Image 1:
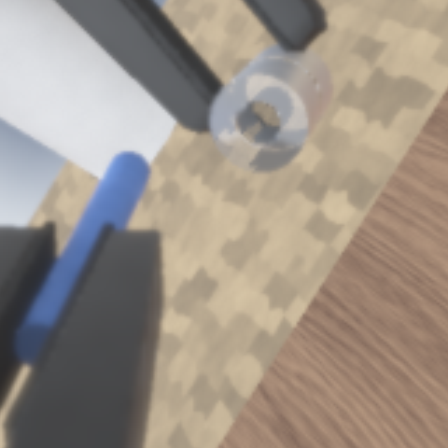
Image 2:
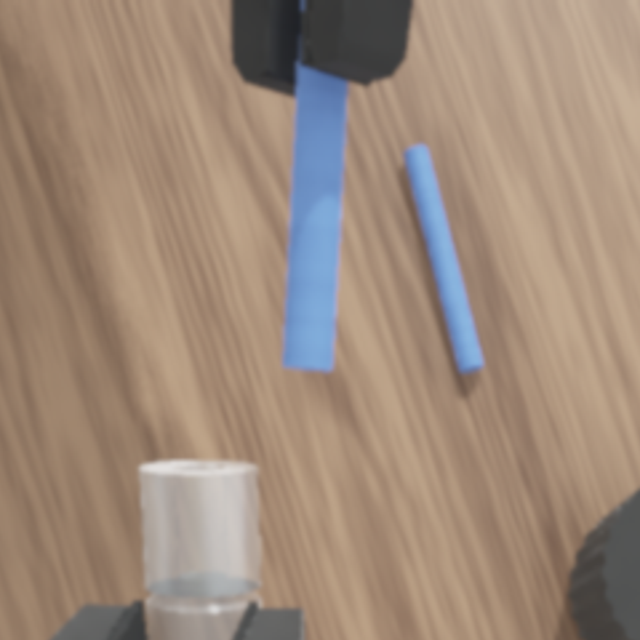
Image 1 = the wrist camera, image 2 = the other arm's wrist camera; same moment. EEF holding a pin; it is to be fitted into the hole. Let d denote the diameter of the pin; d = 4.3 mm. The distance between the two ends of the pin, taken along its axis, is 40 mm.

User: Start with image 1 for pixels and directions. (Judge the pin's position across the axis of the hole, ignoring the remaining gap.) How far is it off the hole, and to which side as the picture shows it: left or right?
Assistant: 11.9 mm to the left

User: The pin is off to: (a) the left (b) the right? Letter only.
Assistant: a

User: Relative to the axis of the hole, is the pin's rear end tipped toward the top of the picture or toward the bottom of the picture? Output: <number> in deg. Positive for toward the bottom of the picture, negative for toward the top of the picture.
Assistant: +8

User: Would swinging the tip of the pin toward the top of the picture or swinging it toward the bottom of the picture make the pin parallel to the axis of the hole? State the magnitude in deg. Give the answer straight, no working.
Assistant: 8 deg down

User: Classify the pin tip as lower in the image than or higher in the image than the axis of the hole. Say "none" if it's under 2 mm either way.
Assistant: lower

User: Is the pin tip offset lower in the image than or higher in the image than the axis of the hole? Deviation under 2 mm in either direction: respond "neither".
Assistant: lower

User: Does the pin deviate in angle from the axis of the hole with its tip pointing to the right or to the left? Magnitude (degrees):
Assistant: 3 deg left

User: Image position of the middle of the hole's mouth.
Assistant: [258, 123]

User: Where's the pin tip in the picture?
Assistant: [129, 170]

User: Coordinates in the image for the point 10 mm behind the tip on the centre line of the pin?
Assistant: [111, 207]

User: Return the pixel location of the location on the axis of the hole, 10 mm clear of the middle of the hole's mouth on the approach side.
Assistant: [243, 143]

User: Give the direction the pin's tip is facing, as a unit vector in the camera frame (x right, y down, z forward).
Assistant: [0.05, -0.45, 0.89]

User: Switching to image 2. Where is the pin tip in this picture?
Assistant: [307, 368]

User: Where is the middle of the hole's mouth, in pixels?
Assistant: [199, 467]

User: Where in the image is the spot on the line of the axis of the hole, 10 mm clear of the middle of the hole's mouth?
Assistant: [194, 354]

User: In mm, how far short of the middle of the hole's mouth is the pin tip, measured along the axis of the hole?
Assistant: 9.3 mm

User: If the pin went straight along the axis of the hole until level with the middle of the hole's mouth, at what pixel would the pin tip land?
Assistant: [309, 476]

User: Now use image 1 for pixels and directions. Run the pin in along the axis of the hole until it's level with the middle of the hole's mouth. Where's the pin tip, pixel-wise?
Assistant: [150, 151]
